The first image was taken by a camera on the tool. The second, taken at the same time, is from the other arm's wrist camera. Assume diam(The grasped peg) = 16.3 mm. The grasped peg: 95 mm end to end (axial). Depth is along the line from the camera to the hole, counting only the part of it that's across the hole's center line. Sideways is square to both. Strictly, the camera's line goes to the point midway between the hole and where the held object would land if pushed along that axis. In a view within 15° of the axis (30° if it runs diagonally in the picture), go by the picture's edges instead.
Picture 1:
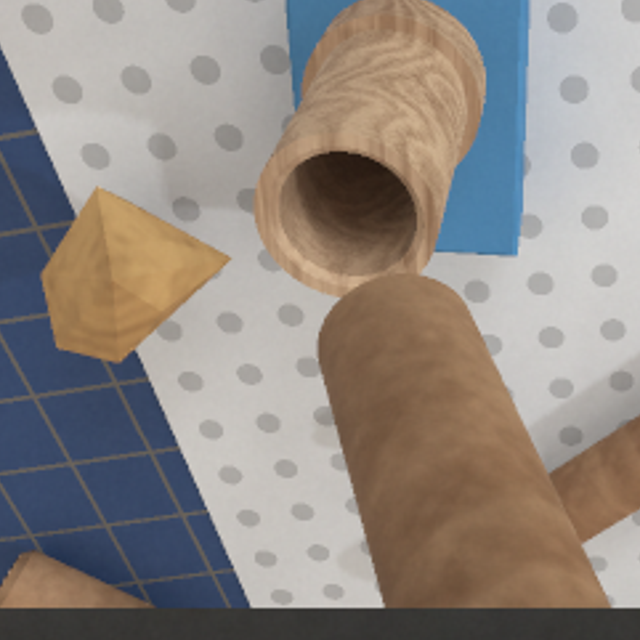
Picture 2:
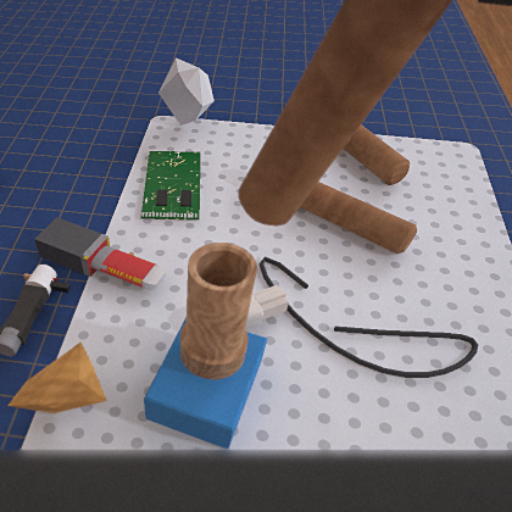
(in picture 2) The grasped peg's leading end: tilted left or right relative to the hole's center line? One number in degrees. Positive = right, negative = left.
-19
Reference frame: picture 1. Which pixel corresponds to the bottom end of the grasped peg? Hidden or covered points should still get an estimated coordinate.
[393, 333]
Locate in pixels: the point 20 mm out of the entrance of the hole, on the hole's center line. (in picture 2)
[228, 213]
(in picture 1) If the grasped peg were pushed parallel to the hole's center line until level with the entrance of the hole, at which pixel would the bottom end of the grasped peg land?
[423, 224]
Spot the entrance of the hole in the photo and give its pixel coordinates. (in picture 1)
[346, 219]
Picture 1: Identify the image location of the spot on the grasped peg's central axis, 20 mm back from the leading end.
[436, 447]
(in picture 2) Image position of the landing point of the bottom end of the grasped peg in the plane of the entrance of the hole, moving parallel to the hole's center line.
[250, 273]
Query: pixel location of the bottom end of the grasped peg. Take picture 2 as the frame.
[262, 207]
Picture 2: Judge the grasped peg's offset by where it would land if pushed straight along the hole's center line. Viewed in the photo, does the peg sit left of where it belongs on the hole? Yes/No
No
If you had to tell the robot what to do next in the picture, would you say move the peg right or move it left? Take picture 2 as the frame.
I'd say move it left.
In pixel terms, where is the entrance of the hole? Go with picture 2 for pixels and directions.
[222, 265]
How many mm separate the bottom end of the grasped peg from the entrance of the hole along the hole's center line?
24.7 mm
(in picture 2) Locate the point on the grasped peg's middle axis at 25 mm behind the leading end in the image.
[313, 128]
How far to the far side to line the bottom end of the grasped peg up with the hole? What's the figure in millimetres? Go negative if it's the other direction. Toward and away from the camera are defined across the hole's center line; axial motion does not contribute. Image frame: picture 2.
1.9
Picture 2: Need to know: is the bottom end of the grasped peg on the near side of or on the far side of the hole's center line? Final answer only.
near side
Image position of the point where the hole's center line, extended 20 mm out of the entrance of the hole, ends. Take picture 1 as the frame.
[313, 304]
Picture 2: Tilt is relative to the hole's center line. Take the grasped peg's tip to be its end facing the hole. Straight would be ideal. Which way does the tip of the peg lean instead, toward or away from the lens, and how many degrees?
Away from the lens, 4°
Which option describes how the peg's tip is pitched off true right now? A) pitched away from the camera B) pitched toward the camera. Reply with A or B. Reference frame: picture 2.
A
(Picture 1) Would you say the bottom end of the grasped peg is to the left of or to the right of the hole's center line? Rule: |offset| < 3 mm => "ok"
right
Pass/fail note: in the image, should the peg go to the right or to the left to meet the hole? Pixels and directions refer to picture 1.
To the left
